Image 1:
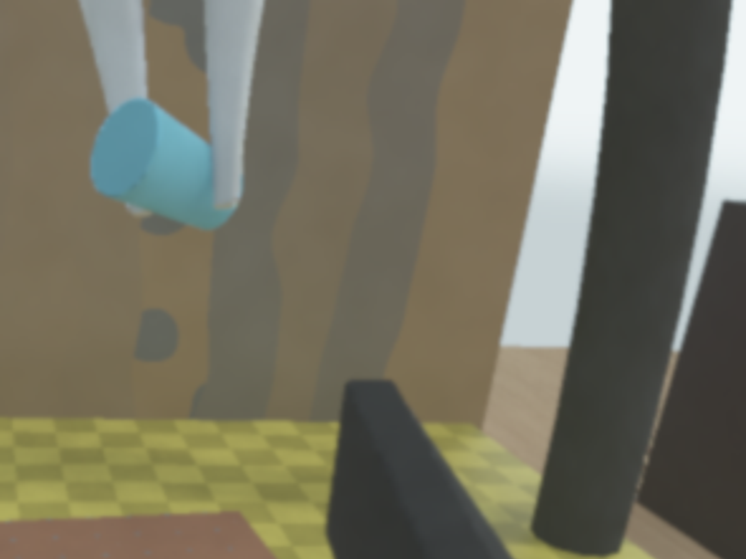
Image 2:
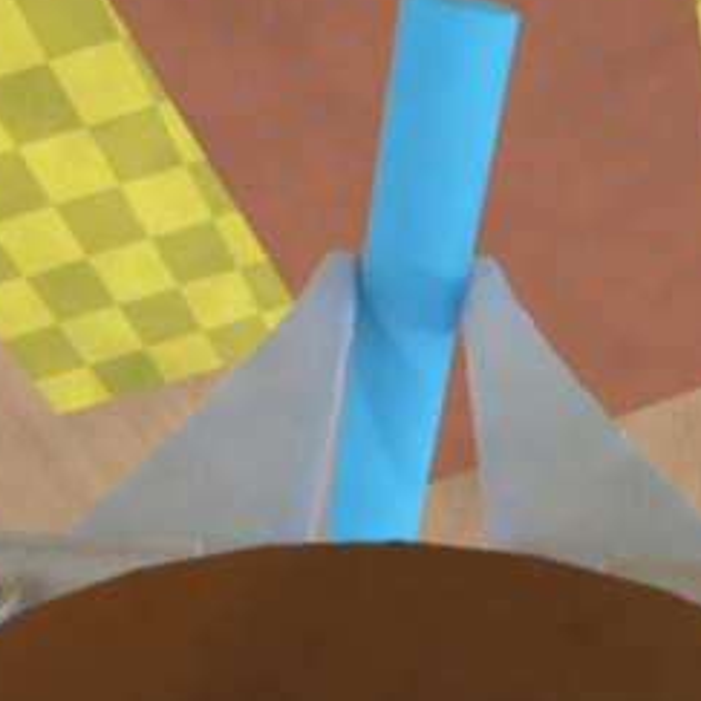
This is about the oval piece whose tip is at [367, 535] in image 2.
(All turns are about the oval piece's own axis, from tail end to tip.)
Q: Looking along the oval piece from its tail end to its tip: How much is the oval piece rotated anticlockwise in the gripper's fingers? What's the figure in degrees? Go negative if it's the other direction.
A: 31
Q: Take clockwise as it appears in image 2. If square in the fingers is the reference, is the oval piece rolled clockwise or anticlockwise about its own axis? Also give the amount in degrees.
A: 31° anticlockwise
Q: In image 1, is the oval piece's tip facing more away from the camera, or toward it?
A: toward
